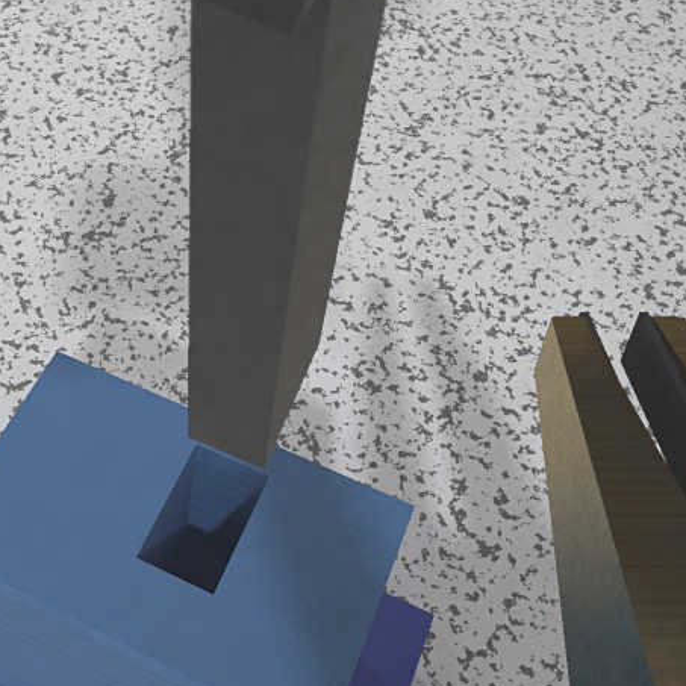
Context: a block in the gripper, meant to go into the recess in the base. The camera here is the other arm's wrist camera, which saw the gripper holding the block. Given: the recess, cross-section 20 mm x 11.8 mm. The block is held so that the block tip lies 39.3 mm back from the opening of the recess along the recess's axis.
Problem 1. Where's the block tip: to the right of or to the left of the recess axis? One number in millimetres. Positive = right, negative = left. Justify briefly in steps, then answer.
Tip at [255, 391], recess at [204, 515]
Gap along the axis ≈ 39.3 mm
Pushed straight in, it lands at [229, 542]
Its miss has a component of 28.4 px right
Scale that way ≈ 7.09 px/mm
Offset = 28.4 / 7.09 = 4.0 mm
So: 4.0
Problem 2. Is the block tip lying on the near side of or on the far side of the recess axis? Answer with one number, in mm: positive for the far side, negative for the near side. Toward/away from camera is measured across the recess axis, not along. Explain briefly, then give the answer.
Tip at [255, 391], recess at [204, 515]
Gap along the axis ≈ 39.3 mm
Pushed straight in, it lands at [229, 542]
Its miss has a component of 22.4 px to the near side
Scale that way ≈ 6.55 px/mm
Offset = 22.4 / 6.55 = 3.4 mm
So: -3.4
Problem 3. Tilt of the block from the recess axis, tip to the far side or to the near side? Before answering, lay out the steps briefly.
Tip at [255, 391]
50 mm back along its center line: [290, 72]
If it were straight, that would be at [314, 43]
The difference has a component of 30.8 px to the near side
At about 8.45 px/mm, that's 30.8 / 8.45 = 3.6 mm
Its tail end leans asin(3.6 / 50) = 4° that way, so its tip points to the far side
So: Far side
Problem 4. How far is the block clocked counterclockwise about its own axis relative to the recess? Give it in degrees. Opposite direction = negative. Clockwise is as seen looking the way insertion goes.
1
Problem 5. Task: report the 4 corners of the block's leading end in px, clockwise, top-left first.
[250, 325], [311, 348], [260, 463], [195, 437]
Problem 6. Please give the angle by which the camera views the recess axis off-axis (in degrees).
26
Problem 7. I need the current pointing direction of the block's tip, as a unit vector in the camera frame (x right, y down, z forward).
[0.02, 0.59, 0.81]
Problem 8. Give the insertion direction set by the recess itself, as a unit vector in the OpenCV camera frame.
[-0.02, 0.64, 0.76]
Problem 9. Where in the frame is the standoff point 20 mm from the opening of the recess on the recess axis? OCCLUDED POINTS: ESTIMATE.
[213, 445]
